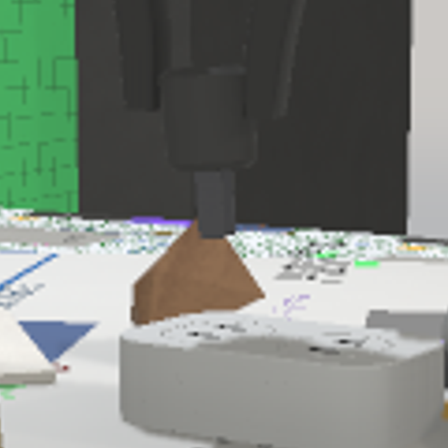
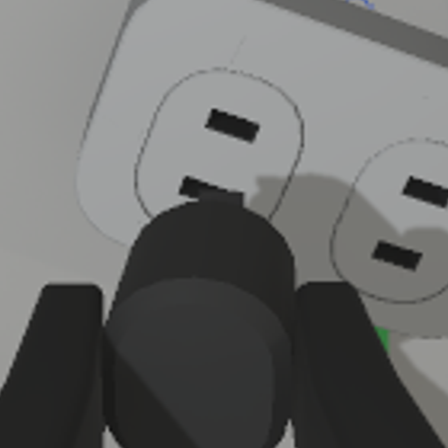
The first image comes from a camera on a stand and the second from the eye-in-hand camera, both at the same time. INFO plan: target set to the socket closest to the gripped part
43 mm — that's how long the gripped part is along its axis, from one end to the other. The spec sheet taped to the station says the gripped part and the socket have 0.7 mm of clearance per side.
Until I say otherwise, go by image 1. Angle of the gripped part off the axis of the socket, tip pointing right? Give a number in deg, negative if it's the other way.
4
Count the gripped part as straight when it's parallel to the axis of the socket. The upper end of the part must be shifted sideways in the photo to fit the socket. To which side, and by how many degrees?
Right, 4°
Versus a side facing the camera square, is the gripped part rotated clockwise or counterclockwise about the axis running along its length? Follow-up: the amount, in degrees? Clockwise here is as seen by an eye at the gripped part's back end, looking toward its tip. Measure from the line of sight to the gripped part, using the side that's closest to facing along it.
Can't tell exactly from this view: probably between 23° clockwise and 9° counterclockwise. A closer look or another angle would help.
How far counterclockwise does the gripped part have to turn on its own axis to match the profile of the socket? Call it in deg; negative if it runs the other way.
-20
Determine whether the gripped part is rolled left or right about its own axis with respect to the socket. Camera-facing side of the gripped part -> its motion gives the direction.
Right
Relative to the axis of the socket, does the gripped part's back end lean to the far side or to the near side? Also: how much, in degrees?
Far side, 3°
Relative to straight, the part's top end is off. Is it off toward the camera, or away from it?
away
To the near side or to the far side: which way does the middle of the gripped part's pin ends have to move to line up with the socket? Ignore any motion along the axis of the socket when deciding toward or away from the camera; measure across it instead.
Far side
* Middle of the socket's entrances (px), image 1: (218, 331)
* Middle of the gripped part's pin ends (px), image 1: (218, 236)
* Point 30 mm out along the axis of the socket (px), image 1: (218, 216)
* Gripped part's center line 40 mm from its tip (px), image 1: (206, 78)
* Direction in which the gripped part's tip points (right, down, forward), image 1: [0.05, 0.99, 0.16]
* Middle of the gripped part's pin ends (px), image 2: (222, 234)
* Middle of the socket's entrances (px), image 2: (218, 159)
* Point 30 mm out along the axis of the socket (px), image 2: (220, 244)
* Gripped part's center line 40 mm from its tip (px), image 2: (195, 382)
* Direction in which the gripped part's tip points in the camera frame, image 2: [0.12, -0.25, 0.96]
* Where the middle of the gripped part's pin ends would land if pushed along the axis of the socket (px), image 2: (220, 165)
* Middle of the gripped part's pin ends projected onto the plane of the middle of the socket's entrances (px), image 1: (218, 332)
